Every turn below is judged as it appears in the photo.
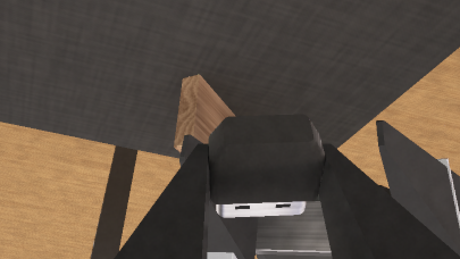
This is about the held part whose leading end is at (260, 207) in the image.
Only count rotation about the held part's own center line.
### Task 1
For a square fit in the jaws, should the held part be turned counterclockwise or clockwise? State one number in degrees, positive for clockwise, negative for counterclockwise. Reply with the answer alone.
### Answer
2.3
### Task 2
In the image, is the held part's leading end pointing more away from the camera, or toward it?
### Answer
away
